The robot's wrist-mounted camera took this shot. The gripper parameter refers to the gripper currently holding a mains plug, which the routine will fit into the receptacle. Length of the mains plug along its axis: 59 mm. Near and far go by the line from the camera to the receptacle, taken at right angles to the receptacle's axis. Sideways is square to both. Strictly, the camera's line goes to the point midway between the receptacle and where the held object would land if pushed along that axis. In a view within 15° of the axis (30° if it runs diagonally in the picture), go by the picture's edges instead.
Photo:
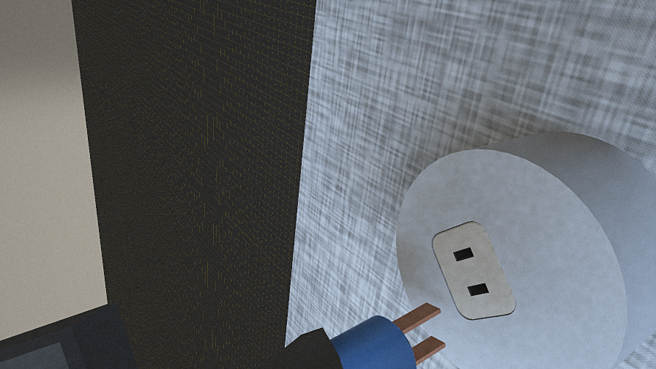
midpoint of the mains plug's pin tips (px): (436, 324)
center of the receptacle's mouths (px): (470, 271)
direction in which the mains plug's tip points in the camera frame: [0.82, -0.29, 0.49]
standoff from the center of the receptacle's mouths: 16.9 mm
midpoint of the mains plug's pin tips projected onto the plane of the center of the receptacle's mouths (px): (468, 307)
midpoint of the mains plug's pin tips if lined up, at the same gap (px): (438, 287)
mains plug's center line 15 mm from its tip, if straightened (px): (405, 341)
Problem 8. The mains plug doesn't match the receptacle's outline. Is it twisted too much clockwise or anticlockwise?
clockwise
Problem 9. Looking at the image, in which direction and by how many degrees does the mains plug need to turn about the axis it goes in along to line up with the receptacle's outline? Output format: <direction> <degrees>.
counterclockwise 26
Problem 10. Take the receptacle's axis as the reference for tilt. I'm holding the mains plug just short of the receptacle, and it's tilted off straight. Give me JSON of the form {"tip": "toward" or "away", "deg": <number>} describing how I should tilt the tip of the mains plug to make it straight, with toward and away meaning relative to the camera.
{"tip": "away", "deg": 8}
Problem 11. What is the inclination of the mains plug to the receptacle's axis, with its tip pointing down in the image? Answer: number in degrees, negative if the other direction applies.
-2
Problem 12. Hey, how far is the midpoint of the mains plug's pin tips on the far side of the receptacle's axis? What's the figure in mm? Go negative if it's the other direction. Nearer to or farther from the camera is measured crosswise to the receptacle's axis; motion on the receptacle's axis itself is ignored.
9.1
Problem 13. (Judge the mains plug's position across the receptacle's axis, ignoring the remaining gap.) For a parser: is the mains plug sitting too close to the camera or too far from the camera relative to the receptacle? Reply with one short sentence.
It is too far from the camera.
